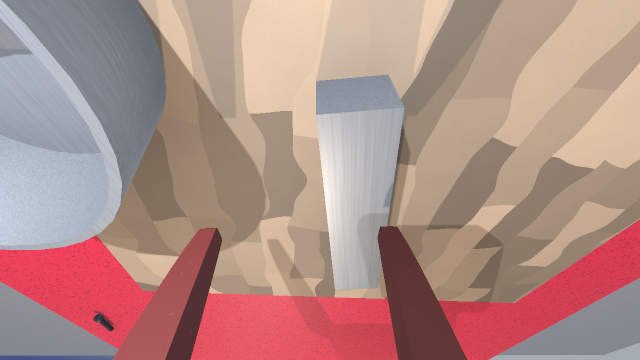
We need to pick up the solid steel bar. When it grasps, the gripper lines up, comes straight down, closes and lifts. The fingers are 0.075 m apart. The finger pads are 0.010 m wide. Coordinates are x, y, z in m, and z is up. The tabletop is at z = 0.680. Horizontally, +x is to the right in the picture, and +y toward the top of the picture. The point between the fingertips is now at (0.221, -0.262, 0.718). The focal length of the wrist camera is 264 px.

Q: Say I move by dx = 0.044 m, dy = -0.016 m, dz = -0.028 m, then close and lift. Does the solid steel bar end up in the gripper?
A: Yes.
